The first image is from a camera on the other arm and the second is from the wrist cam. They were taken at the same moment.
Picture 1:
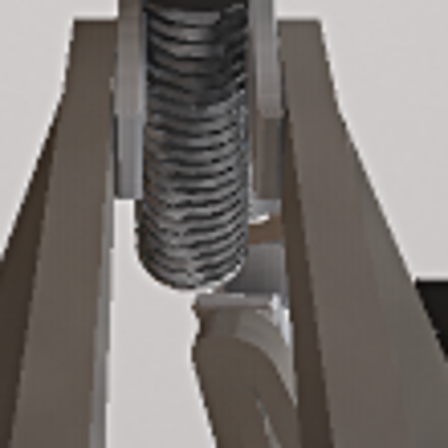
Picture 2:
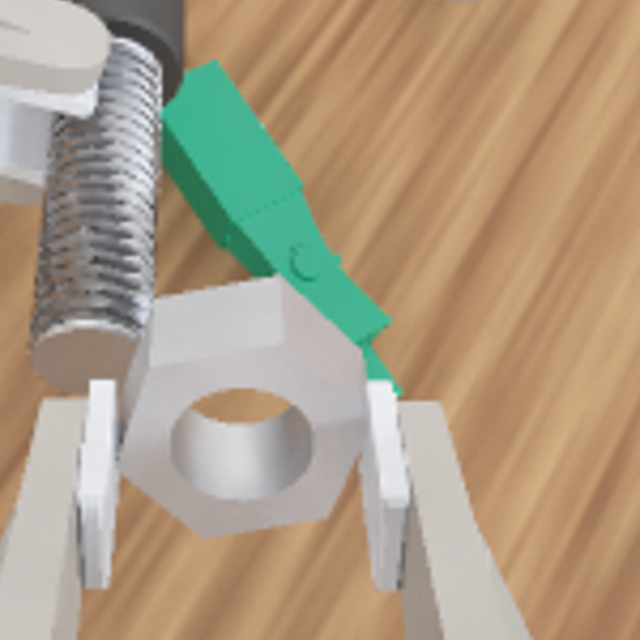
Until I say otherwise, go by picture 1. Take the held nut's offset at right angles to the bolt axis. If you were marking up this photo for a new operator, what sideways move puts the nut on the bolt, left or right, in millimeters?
Left, 7.0 mm
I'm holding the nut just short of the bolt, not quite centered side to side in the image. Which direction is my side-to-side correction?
Leftward.
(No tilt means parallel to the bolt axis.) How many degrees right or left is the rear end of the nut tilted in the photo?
18° right.
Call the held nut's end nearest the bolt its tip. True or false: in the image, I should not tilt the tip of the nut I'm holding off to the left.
True
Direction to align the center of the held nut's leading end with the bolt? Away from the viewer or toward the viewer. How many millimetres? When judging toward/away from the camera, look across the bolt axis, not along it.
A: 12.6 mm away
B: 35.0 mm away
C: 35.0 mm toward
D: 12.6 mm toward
D
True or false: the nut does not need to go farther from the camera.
True
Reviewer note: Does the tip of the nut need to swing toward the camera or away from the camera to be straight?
The tip needs to swing 5° toward the camera.
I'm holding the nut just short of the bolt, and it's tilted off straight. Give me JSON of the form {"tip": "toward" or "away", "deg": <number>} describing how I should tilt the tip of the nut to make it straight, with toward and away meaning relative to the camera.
{"tip": "toward", "deg": 5}
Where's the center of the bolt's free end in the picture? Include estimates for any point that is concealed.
[191, 248]
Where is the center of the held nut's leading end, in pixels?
[257, 183]
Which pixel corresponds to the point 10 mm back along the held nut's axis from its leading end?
[280, 245]
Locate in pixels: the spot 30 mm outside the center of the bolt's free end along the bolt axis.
[189, 418]
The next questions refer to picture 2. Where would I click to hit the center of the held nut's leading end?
[240, 371]
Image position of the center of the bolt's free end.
[90, 363]
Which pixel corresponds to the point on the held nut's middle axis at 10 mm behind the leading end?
[241, 444]
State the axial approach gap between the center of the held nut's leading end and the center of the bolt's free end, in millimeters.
3.5
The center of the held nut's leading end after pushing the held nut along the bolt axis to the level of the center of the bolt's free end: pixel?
[240, 339]
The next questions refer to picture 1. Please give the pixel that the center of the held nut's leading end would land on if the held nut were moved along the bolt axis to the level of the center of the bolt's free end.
[258, 161]
